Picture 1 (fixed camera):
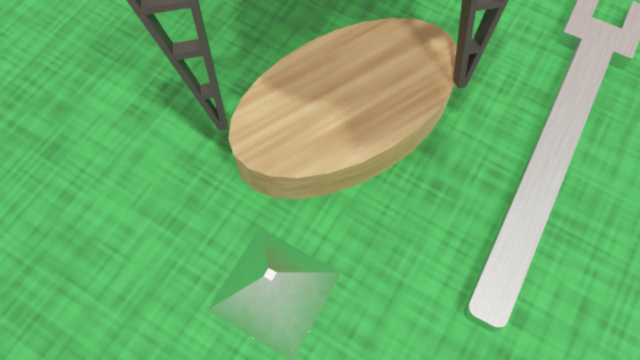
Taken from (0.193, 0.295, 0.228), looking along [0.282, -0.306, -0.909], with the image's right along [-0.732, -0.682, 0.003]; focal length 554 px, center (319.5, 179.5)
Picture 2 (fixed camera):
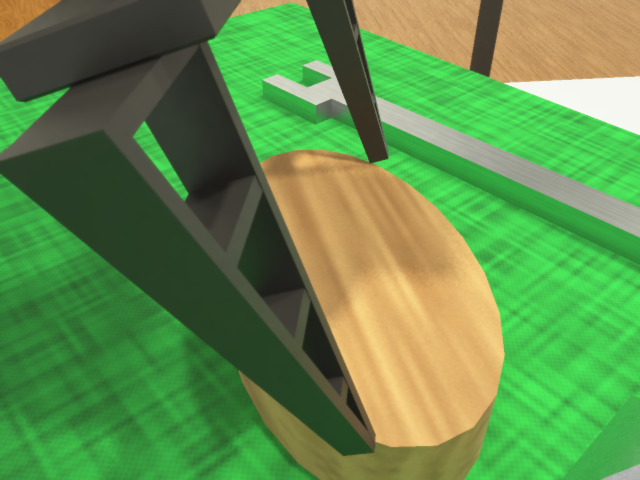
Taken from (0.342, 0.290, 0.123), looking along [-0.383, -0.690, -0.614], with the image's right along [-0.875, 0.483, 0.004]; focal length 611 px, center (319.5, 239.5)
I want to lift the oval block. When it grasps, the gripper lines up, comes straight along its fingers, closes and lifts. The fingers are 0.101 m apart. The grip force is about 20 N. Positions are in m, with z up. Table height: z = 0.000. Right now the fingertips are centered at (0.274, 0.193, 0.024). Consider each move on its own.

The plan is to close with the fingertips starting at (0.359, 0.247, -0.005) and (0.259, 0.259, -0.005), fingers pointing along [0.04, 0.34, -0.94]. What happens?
A finger hits the steel pyramid on the way in.

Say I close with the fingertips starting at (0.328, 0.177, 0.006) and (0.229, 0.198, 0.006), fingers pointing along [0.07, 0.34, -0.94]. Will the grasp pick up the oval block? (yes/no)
yes

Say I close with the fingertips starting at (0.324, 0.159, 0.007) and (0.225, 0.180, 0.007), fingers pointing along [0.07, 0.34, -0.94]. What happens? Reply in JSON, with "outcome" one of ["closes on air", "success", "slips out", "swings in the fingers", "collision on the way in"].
{"outcome": "success"}

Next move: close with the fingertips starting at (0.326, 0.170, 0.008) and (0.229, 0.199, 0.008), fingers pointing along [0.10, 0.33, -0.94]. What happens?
It's held firmly, and lifts cleanly.

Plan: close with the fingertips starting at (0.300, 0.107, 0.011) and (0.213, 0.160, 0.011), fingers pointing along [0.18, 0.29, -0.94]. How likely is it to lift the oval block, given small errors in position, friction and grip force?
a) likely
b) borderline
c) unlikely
c

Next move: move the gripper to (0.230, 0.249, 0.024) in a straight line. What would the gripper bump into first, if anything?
Nothing

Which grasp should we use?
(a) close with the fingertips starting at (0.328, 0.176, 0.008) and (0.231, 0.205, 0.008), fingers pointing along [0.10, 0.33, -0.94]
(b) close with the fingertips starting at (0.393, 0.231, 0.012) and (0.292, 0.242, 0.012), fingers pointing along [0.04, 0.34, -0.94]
(a)

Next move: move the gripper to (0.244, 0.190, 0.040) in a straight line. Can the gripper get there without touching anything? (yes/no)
yes

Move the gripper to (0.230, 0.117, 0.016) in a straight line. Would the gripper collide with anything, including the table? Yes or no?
Yes

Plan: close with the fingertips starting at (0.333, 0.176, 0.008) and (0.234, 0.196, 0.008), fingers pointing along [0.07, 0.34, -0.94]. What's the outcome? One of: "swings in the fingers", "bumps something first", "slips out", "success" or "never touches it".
success

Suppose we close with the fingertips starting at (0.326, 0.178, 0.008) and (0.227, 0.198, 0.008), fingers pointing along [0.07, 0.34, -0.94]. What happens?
It's held firmly, and lifts cleanly.

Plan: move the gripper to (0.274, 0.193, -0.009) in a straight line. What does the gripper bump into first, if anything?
The oval block
